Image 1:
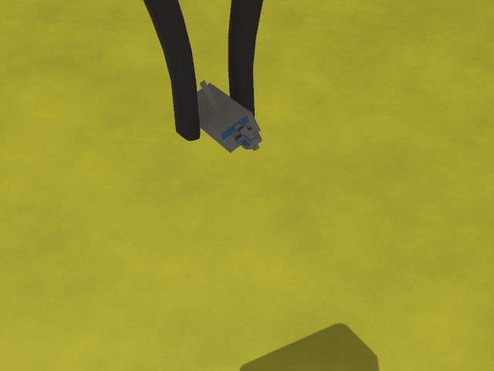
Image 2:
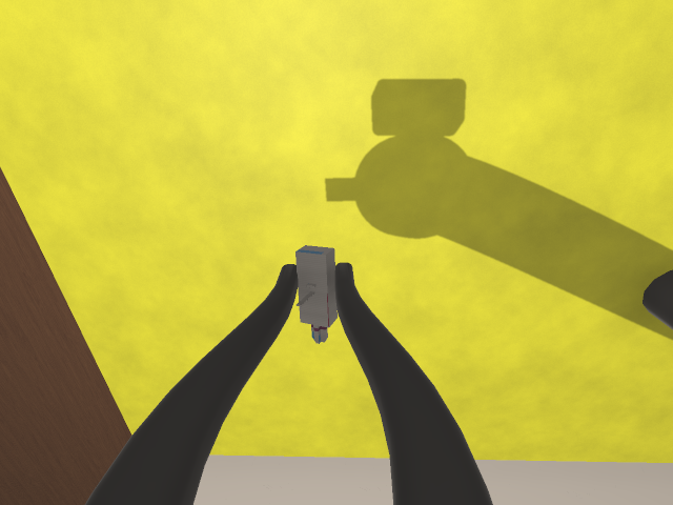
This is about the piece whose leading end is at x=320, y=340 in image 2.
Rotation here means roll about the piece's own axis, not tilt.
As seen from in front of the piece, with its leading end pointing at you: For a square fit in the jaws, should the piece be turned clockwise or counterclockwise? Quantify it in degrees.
clockwise, 23°
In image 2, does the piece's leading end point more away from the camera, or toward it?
away
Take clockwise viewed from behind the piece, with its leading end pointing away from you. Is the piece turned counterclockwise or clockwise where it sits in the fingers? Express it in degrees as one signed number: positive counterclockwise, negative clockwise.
-23
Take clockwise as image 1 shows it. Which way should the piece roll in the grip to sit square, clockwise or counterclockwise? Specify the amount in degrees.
clockwise, 23°
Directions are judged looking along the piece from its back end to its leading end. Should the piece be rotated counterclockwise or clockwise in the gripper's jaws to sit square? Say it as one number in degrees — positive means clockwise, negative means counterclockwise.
-23
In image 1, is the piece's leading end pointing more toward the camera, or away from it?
toward
